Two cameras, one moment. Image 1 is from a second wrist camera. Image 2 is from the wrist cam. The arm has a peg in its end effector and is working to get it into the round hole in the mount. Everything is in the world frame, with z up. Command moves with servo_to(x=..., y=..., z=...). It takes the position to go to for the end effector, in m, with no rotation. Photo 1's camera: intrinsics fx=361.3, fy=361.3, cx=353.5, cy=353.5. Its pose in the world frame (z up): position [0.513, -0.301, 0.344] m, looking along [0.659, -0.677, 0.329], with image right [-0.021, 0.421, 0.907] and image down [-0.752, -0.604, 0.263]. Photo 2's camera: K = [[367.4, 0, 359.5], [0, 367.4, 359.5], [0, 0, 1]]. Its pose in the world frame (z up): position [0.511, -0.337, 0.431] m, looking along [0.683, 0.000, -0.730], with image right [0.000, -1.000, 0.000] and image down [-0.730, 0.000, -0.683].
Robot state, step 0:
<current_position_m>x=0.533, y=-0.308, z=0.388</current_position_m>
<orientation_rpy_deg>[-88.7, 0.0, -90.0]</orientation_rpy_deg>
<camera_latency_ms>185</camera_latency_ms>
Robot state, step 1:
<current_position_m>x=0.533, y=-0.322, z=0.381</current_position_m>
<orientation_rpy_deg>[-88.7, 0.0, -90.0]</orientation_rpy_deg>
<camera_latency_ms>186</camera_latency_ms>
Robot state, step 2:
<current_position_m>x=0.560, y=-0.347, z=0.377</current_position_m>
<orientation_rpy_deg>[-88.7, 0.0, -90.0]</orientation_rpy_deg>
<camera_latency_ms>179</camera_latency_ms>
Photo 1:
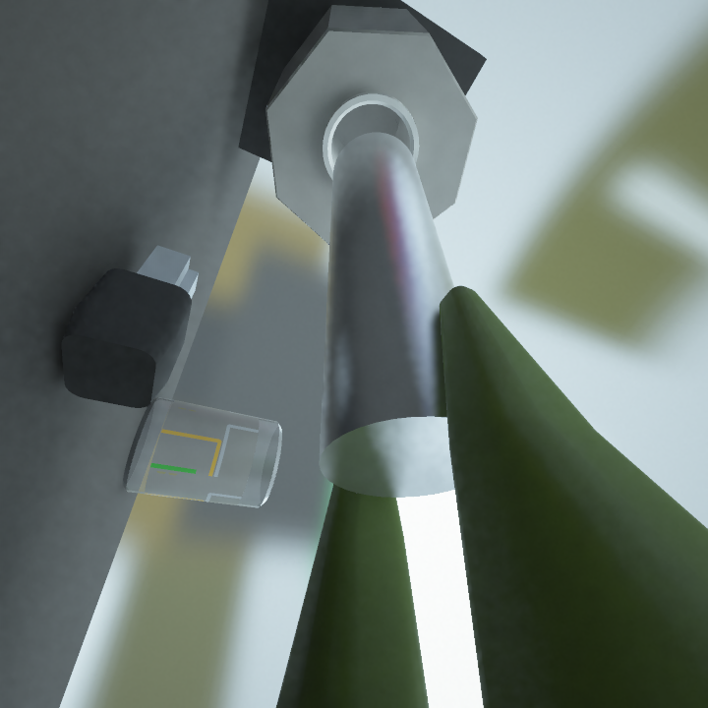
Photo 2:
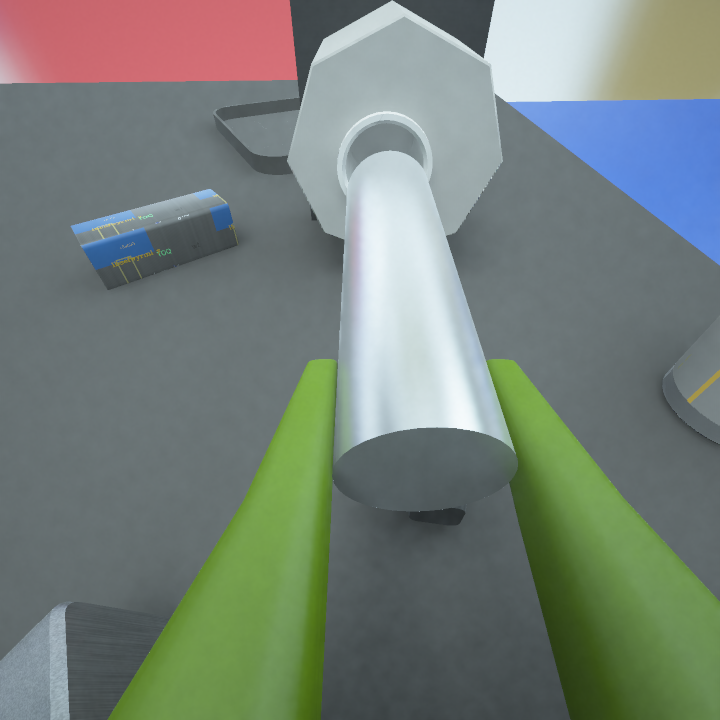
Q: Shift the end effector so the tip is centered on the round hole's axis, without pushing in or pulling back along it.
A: servo_to(x=0.560, y=-0.347, z=0.377)

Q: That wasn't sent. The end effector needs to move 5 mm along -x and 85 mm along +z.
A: servo_to(x=0.555, y=-0.347, z=0.462)

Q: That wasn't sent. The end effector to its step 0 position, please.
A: servo_to(x=0.533, y=-0.308, z=0.388)

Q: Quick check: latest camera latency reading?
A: 179 ms
